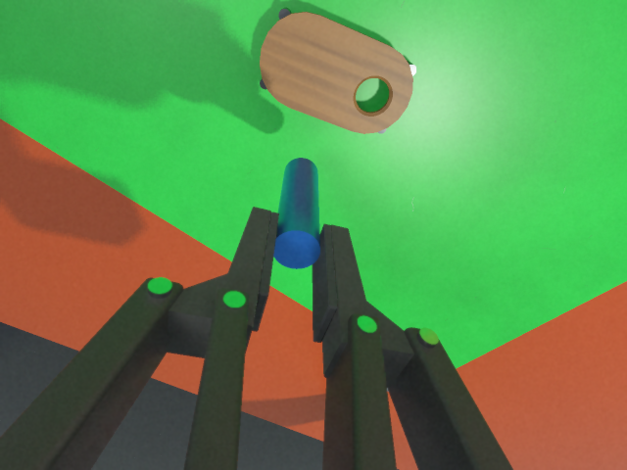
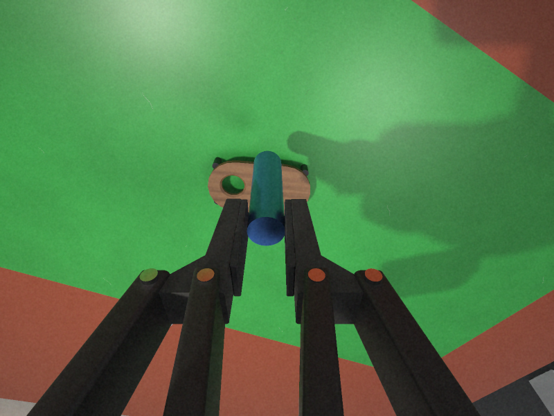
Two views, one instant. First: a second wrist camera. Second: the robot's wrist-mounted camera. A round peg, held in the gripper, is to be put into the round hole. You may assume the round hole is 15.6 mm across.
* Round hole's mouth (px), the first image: (372, 96)
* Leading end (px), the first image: (301, 173)
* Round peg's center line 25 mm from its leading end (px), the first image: (299, 202)
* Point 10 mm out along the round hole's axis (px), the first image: (376, 102)
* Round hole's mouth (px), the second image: (232, 186)
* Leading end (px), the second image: (267, 163)
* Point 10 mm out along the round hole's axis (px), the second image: (231, 194)
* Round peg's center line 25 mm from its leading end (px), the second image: (267, 189)
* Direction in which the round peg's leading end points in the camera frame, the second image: [-0.01, -0.60, 0.80]
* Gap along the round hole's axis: 29.7 mm
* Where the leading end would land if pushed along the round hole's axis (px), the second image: (268, 141)
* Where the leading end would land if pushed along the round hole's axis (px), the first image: (302, 147)

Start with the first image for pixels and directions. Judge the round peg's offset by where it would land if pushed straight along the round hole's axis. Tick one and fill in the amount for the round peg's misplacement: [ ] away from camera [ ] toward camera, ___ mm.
Away from camera, 16.4 mm

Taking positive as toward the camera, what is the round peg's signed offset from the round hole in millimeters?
-16.4 mm

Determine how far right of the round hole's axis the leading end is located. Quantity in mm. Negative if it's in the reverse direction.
-37.3

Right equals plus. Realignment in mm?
37.3 mm

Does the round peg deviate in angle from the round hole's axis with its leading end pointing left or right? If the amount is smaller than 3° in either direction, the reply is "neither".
neither

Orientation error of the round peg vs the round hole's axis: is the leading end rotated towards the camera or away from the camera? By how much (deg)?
1° away

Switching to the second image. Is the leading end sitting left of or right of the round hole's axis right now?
Right

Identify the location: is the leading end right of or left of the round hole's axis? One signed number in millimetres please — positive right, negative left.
18.2

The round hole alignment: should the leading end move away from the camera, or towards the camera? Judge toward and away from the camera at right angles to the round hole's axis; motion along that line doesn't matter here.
Away

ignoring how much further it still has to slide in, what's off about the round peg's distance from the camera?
it's too close
